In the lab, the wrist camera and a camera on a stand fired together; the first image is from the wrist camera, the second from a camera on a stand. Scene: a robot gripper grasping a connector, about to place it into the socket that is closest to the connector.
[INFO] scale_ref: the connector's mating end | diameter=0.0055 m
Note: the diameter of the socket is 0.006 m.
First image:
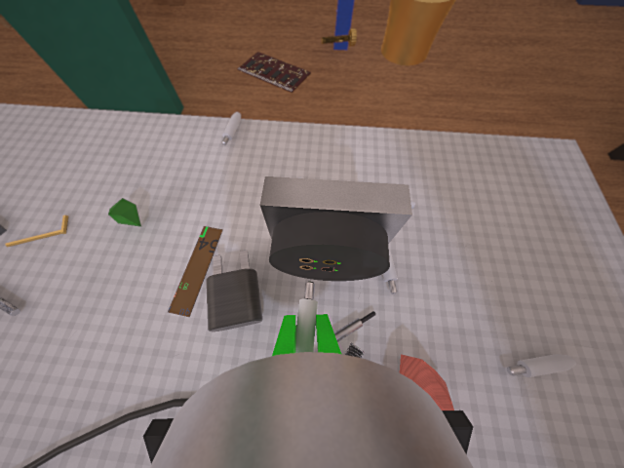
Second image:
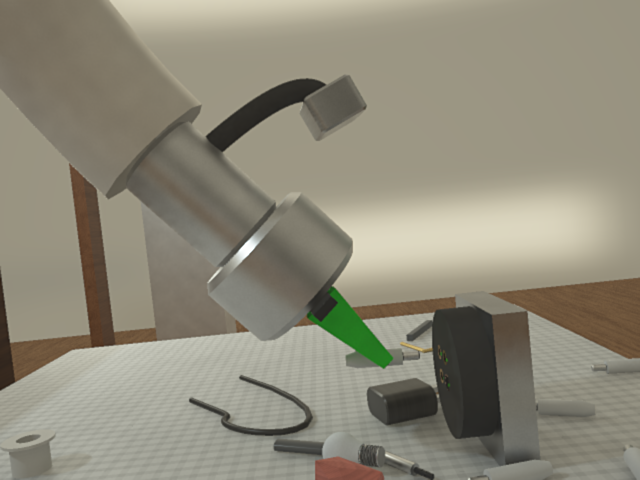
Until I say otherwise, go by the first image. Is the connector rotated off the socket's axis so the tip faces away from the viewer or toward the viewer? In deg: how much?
away, 1 degree
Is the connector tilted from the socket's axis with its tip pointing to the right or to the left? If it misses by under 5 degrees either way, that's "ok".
ok
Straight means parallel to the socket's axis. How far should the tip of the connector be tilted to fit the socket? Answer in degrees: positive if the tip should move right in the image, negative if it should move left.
-2°
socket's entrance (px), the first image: (306, 260)
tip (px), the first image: (310, 282)
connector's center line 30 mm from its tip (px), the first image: (304, 336)
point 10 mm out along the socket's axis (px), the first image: (305, 276)
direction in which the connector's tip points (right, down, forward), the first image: [0.11, -0.89, 0.44]
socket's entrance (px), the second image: (439, 351)
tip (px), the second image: (419, 355)
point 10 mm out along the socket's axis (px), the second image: (423, 353)
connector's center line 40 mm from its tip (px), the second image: (355, 359)
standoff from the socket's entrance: 13 mm
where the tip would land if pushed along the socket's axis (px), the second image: (440, 352)
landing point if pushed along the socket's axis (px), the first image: (312, 260)
